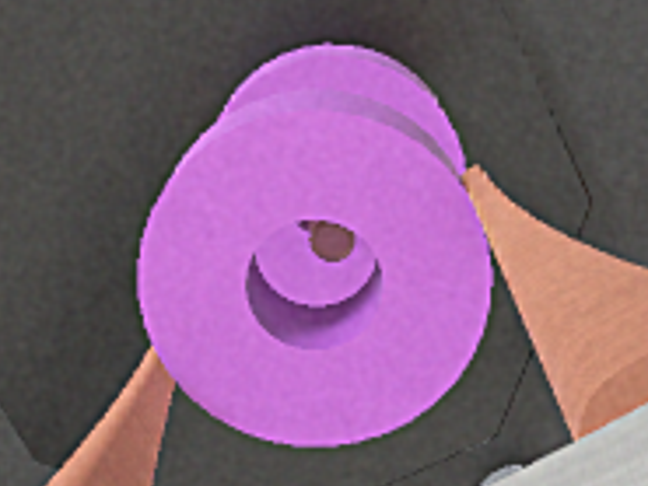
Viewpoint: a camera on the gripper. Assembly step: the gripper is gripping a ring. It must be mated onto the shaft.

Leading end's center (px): (316, 247)
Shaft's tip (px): (332, 241)
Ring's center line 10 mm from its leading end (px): (315, 266)
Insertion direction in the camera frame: [0.00, -0.25, 0.97]
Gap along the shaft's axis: 1.4 mm
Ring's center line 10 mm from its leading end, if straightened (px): (315, 266)
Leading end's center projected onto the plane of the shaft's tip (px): (316, 244)
